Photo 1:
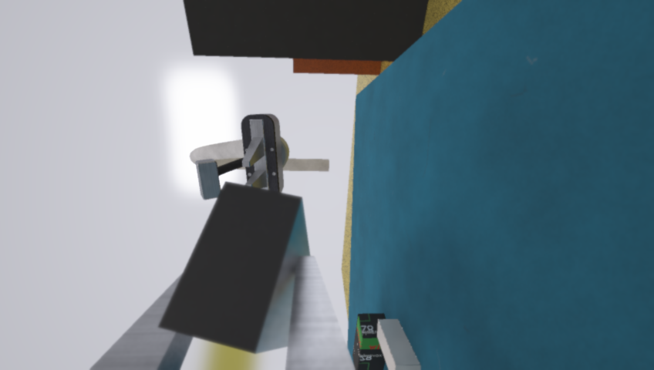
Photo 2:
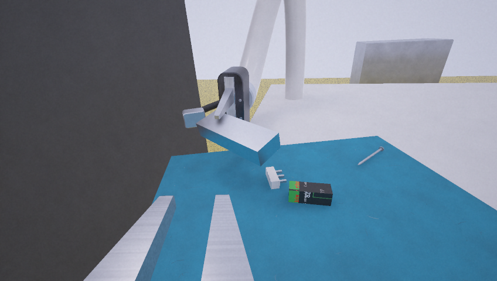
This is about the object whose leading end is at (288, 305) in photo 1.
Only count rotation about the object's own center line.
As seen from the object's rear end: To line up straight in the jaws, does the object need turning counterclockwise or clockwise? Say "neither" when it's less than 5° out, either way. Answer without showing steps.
counterclockwise

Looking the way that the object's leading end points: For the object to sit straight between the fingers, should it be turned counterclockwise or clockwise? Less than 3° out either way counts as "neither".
counterclockwise

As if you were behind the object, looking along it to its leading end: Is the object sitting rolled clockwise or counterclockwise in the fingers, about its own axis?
clockwise

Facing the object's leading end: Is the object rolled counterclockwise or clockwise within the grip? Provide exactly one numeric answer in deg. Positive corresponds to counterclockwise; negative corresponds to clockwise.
14
